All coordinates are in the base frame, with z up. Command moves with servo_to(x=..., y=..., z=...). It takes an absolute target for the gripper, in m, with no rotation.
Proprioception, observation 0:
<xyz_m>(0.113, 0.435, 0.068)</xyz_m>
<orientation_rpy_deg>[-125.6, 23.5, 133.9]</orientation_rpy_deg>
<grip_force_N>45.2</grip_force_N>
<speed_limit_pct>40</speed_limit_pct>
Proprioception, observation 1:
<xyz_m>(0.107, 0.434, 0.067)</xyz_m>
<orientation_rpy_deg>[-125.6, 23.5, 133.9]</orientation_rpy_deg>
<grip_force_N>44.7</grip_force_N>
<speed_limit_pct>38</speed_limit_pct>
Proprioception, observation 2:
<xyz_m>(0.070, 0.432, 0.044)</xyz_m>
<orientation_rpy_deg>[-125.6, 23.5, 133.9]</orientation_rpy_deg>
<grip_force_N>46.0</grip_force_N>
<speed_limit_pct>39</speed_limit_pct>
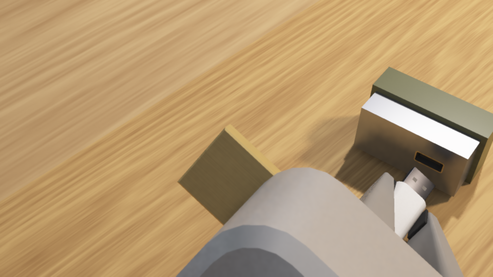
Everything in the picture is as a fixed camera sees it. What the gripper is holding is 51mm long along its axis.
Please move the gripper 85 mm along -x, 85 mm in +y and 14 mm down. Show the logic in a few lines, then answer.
Now at (0.070, 0.432, 0.044)
Move by (-0.085, 0.085, -0.014)
x: 0.070 - 0.085 = -0.015
y: 0.432 + 0.085 = 0.517
z: 0.044 - 0.014 = 0.030
Answer: servo_to(x=-0.015, y=0.517, z=0.030)
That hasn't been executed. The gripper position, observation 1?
(0.107, 0.434, 0.067)
